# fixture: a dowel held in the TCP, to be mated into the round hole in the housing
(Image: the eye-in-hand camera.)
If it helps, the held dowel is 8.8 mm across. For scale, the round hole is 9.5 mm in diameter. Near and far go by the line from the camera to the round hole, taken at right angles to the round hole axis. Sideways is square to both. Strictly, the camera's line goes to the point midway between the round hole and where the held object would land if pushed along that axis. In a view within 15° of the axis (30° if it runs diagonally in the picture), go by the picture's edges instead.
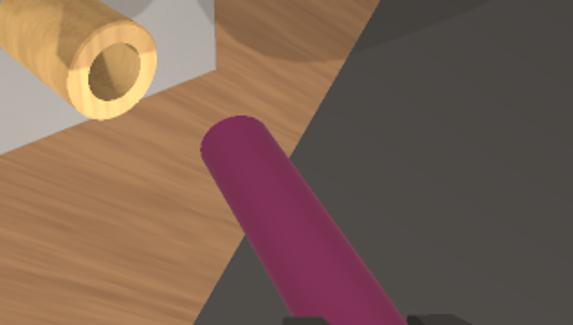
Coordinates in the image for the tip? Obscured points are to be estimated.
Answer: [235, 145]

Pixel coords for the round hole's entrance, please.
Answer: [114, 72]

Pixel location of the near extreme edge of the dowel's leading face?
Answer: [212, 126]

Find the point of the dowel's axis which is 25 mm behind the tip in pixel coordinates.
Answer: [333, 298]

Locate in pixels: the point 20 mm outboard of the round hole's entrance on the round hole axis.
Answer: [205, 135]

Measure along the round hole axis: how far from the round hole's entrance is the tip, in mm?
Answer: 24.7 mm

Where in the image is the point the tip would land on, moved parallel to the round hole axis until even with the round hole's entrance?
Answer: [117, 65]

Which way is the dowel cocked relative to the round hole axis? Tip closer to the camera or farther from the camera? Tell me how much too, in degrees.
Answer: Farther, 13 degrees

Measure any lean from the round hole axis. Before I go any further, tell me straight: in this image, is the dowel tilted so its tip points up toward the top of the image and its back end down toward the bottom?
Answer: Yes
